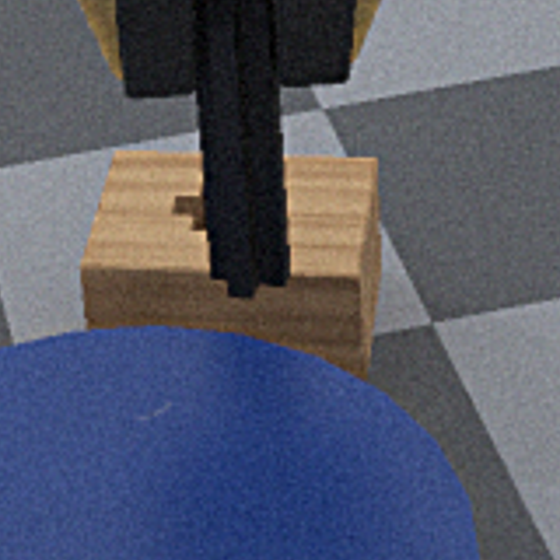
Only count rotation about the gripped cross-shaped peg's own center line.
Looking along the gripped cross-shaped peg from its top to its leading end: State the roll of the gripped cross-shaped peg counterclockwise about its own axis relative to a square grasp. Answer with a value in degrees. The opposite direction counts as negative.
-19
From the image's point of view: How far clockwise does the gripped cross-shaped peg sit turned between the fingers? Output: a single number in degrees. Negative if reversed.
+19
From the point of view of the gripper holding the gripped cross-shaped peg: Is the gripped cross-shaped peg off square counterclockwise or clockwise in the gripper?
clockwise
